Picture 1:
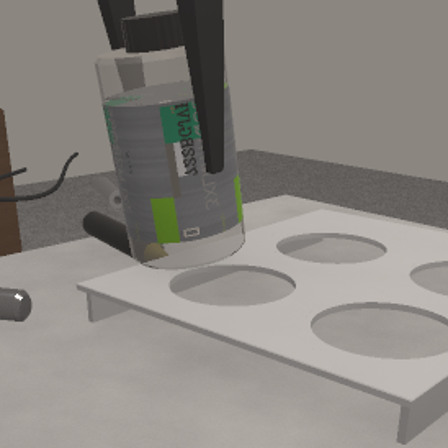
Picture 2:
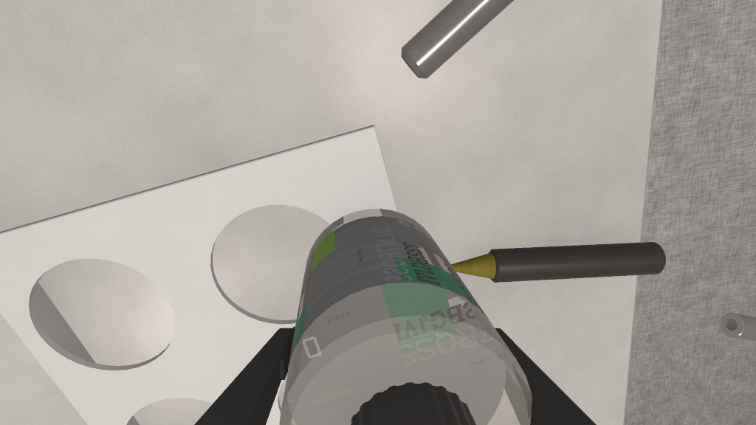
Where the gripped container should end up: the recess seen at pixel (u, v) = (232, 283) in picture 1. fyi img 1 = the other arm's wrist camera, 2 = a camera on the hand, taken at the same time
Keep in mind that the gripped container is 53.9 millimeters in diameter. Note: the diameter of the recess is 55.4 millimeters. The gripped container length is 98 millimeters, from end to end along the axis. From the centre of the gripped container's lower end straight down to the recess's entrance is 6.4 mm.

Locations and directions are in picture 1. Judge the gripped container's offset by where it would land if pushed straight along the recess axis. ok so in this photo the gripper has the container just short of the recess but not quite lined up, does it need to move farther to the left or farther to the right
farther to the right
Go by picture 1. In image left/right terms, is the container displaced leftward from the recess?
Yes
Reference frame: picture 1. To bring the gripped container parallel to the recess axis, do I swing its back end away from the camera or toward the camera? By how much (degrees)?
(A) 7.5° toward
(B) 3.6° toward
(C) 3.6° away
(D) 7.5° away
C
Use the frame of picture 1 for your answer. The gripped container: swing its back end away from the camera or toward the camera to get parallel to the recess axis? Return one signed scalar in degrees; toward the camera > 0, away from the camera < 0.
-3.6
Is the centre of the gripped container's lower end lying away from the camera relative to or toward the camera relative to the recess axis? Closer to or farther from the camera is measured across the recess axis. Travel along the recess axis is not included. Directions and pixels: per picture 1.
Away
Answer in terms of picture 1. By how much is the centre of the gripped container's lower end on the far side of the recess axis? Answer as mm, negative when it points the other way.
31.5
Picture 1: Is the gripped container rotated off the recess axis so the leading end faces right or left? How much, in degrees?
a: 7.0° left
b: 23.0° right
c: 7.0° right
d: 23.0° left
c
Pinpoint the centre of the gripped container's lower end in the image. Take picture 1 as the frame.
(189, 249)
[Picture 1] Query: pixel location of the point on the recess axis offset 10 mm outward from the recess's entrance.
(232, 261)
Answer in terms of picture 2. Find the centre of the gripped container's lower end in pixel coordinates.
(374, 272)
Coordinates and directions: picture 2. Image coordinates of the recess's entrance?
(281, 268)
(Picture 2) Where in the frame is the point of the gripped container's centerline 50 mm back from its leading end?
(389, 341)
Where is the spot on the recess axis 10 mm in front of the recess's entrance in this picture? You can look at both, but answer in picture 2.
(278, 281)
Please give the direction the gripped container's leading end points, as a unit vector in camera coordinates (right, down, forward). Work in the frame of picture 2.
[-0.10, -0.27, 0.96]
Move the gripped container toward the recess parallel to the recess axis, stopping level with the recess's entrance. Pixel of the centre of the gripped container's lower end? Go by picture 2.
(372, 264)
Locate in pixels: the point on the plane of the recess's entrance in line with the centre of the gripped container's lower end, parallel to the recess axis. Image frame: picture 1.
(189, 262)
